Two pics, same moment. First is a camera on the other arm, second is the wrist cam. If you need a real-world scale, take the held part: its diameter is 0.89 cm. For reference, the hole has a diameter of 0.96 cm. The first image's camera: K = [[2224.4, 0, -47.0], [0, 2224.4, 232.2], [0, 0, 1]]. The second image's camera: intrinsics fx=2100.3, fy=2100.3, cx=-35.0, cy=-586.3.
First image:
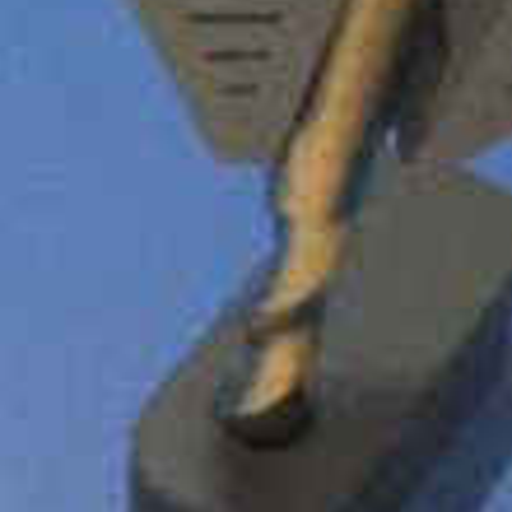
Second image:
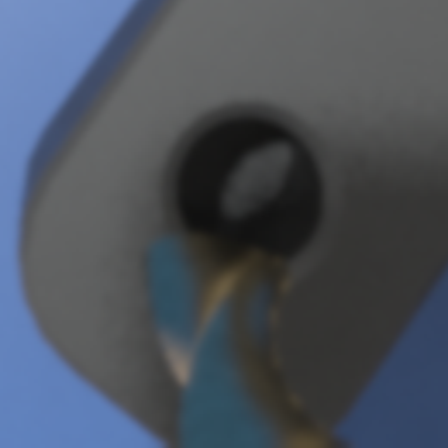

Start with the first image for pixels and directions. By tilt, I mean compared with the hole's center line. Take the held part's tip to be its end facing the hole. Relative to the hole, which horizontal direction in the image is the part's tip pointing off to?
Left
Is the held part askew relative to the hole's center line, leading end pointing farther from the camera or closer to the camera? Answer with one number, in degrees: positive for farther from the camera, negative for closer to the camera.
11
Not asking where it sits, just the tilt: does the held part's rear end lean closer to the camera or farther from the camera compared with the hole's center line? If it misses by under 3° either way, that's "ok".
closer
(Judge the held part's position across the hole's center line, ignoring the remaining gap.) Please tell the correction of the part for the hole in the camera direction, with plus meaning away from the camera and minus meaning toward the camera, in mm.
+4.1 mm
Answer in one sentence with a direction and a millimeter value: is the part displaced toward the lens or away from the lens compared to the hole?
It is displaced 4.1 mm toward the lens.
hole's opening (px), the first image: x=270, y=408
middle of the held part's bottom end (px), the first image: x=249, y=415
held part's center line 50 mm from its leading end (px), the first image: x=321, y=165
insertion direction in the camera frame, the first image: [0.04, 0.65, 0.76]
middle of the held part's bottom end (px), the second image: x=213, y=268
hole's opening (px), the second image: x=251, y=196
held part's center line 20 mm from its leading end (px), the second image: x=259, y=425
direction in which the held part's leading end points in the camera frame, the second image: [0.00, 0.00, 1.00]
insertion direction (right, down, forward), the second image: [0.04, 0.20, 0.98]
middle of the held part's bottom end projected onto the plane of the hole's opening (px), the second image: x=209, y=256
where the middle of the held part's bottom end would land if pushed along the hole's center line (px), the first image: x=247, y=437
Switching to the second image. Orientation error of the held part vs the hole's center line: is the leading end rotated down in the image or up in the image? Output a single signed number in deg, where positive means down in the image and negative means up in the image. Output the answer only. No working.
-12
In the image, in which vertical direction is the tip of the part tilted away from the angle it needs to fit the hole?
Up
